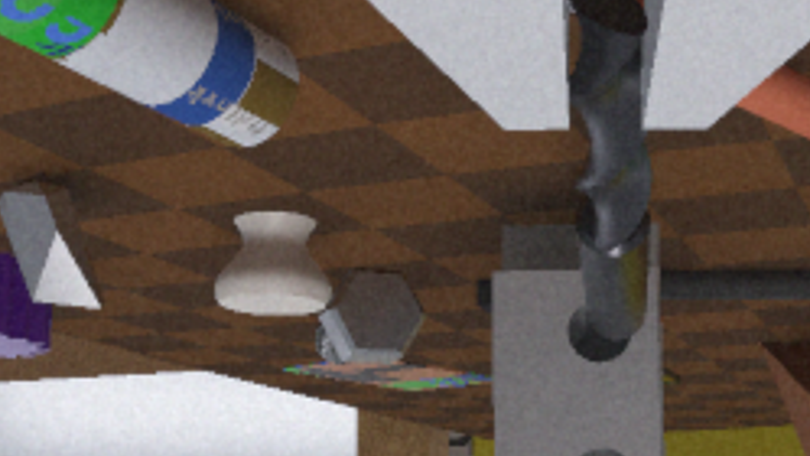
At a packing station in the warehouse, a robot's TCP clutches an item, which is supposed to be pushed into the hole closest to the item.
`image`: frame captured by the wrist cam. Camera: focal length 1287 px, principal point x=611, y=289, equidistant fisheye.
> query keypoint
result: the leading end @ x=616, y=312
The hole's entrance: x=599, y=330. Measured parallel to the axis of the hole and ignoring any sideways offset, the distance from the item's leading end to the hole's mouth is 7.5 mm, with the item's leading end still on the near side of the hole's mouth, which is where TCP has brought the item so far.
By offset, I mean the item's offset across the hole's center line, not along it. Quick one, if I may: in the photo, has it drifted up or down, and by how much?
Up, 2.4 mm

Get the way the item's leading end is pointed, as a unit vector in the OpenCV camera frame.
[0.02, 0.28, 0.96]

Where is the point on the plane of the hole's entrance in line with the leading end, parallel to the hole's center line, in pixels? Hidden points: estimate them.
x=617, y=319

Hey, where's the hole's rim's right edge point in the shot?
x=631, y=330

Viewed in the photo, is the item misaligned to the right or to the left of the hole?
Right

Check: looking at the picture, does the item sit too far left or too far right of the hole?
Too far right

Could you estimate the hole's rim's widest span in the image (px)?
64 px

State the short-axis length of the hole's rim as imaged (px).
63 px

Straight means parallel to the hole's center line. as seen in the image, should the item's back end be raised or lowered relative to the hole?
it should be lowered.

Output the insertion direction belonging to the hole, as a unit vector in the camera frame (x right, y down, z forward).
[0.01, 0.21, 0.98]
